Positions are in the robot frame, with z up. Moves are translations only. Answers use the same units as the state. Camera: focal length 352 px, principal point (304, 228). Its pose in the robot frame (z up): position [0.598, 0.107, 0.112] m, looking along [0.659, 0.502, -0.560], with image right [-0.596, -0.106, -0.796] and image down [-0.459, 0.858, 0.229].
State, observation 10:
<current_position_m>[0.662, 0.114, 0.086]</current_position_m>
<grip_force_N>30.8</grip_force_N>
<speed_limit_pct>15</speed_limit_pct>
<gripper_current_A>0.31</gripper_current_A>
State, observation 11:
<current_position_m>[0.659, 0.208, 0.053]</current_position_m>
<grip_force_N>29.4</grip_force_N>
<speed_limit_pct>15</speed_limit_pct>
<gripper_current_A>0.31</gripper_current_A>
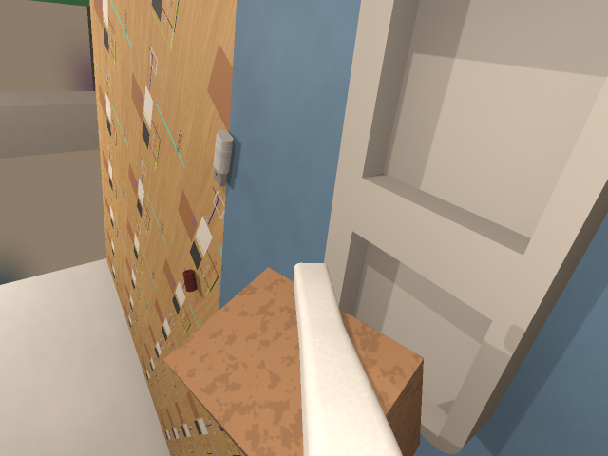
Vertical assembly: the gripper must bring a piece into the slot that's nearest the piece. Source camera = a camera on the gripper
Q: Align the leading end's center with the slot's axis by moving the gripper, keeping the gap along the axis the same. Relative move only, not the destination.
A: [-0.001, 0.000, 0.000]

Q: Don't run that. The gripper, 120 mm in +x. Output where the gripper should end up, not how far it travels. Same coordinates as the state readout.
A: [0.779, 0.208, 0.053]
